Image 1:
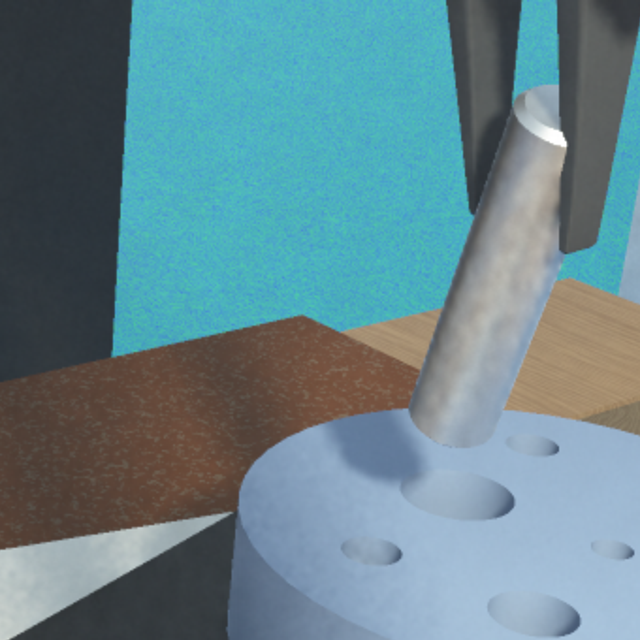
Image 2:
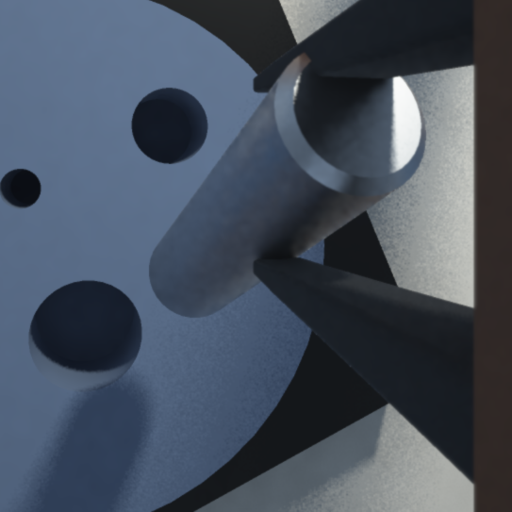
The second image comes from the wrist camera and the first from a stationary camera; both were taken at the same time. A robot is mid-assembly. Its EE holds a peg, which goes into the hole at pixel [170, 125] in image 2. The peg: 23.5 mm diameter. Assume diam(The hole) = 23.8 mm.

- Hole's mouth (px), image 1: (533, 613)
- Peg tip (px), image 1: (450, 421)
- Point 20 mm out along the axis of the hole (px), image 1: (545, 544)
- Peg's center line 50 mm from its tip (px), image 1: (504, 277)
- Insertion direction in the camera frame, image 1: [-0.06, 0.91, 0.42]
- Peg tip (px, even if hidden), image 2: (192, 273)
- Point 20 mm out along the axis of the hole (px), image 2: (178, 121)
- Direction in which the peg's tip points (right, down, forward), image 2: [-0.31, 0.37, 0.87]
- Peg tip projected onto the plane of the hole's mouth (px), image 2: (174, 257)
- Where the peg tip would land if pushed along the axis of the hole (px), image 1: (432, 545)
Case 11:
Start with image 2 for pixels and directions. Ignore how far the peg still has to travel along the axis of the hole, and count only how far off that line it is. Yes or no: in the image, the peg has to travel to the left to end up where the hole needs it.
Yes
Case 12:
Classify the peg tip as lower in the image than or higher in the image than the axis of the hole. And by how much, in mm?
Lower, 41 mm
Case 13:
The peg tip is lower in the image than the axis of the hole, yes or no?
Yes
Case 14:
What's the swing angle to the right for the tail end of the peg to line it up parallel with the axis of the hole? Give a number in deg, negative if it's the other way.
-5.4
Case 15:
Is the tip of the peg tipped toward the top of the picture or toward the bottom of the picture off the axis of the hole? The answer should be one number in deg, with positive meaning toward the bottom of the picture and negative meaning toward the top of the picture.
+20.3
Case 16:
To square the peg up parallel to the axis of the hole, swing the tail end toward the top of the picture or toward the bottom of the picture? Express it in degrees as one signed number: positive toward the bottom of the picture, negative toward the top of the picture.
+20.3
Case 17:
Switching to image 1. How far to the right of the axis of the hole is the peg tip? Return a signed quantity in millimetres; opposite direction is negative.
-29
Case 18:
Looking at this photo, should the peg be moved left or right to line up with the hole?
It should be moved right.
